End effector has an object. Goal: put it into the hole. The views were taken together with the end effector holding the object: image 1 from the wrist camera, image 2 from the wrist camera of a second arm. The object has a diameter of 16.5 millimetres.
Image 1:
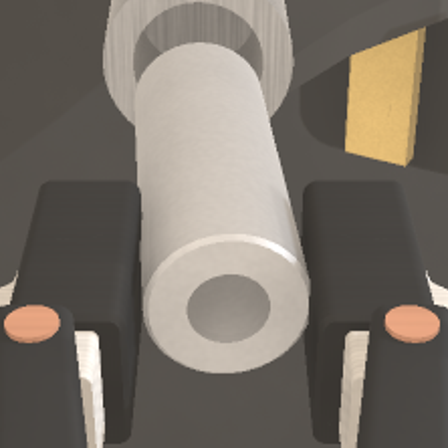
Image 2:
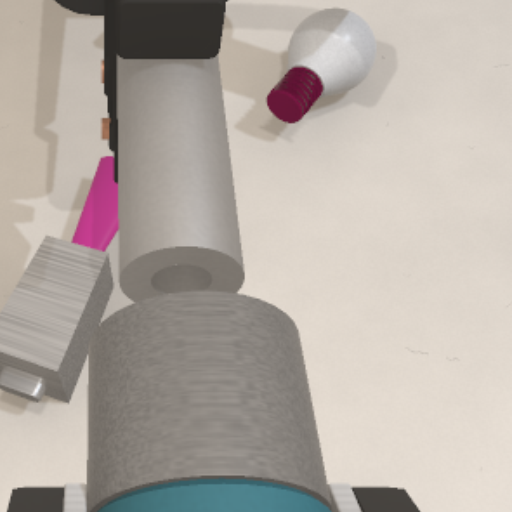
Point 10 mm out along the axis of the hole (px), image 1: [198, 96]
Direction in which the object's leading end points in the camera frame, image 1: [-0.08, -0.53, 0.84]
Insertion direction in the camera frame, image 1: [-0.02, -0.54, 0.84]

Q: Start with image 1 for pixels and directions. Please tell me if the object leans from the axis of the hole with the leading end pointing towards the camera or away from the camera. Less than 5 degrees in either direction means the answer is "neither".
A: neither

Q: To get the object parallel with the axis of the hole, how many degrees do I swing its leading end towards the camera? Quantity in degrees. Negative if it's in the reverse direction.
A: 0

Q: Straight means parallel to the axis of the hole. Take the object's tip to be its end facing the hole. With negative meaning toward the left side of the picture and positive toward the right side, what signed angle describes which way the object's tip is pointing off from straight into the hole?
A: -3°

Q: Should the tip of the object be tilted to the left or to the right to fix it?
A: The tip should be tilted to the right.
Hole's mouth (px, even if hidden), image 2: [193, 349]
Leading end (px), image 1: [198, 102]
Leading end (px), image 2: [181, 281]
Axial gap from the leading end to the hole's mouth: 10 mm
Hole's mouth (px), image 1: [198, 64]
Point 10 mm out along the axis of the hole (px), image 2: [187, 282]

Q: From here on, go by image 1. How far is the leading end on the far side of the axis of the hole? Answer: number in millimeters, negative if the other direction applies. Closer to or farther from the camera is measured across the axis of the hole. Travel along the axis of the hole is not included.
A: 1

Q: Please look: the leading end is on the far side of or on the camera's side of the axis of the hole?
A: Far side
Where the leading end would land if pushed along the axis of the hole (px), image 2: [187, 349]
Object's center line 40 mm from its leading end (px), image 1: [223, 275]
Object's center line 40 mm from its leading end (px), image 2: [167, 69]
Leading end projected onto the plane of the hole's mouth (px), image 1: [198, 69]
